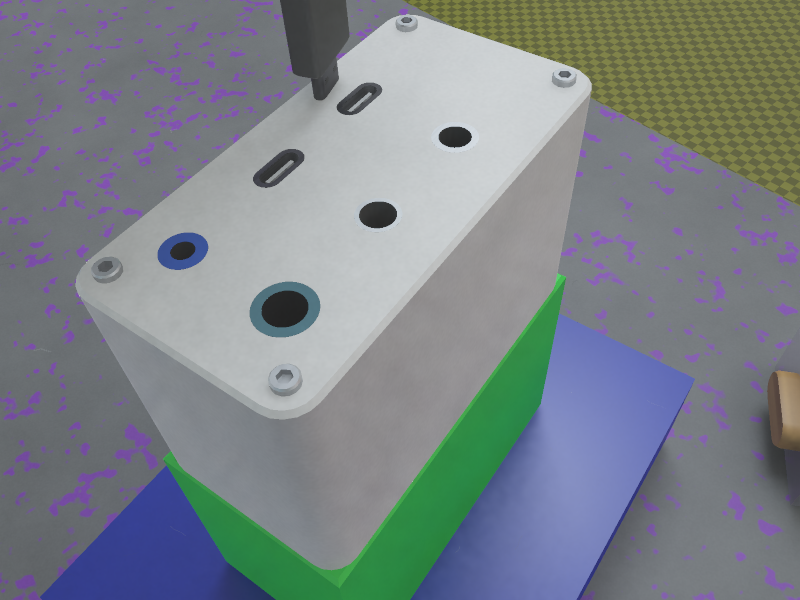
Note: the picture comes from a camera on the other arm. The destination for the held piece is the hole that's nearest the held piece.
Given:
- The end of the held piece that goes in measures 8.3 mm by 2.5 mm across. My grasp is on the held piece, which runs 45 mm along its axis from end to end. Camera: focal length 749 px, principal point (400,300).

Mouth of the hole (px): (359,98)
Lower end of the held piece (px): (326,88)
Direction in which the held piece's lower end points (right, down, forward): [0.04, 0.63, 0.77]
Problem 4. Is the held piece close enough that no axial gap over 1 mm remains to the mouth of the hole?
Yes
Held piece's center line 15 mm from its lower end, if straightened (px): (316,15)
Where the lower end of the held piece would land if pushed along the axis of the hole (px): (326,89)
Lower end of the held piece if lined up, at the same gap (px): (359,97)
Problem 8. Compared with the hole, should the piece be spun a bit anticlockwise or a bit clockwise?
clockwise
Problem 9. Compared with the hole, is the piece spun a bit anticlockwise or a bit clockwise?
anticlockwise
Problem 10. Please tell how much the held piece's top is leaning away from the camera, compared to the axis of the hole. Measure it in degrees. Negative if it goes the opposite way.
0
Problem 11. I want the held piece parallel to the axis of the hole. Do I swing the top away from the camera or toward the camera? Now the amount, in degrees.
0 deg
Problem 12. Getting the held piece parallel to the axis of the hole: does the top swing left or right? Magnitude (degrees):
0 deg
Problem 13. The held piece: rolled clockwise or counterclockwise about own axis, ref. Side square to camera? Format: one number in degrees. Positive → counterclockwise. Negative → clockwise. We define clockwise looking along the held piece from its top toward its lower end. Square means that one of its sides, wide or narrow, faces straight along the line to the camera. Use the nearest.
-28
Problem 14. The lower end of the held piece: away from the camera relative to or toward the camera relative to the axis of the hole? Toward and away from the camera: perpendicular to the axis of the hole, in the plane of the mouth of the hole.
Away
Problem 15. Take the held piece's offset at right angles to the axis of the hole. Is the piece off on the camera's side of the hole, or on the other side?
the other side
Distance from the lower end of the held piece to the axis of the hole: 0.71 cm
